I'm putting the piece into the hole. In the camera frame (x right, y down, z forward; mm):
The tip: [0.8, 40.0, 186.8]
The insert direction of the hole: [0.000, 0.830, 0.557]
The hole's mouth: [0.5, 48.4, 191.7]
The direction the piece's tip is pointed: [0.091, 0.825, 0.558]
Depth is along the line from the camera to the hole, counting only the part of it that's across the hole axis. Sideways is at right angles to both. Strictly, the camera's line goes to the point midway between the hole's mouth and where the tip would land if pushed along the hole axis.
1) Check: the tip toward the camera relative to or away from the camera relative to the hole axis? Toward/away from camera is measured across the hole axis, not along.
Away
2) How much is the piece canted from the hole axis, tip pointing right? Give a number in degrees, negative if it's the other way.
5
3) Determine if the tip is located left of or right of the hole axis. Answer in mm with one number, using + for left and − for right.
-0.4
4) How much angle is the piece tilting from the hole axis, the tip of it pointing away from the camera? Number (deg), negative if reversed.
0
